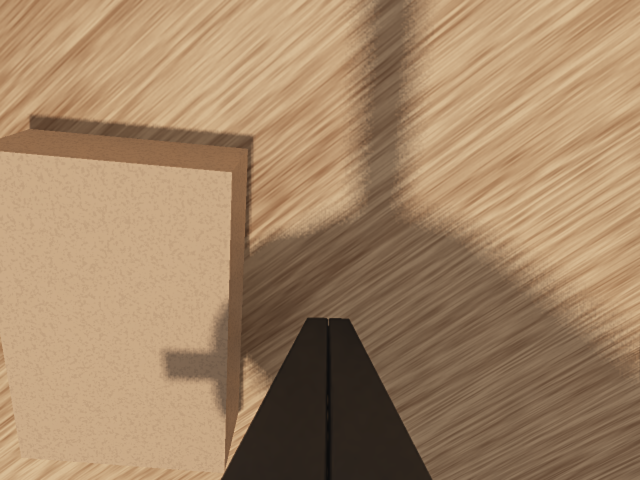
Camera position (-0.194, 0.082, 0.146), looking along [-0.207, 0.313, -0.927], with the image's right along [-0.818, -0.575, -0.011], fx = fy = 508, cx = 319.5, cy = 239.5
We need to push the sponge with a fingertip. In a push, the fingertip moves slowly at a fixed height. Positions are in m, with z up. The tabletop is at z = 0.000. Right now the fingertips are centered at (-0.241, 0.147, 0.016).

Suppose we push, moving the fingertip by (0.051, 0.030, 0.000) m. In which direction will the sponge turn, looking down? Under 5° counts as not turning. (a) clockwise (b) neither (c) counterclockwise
b
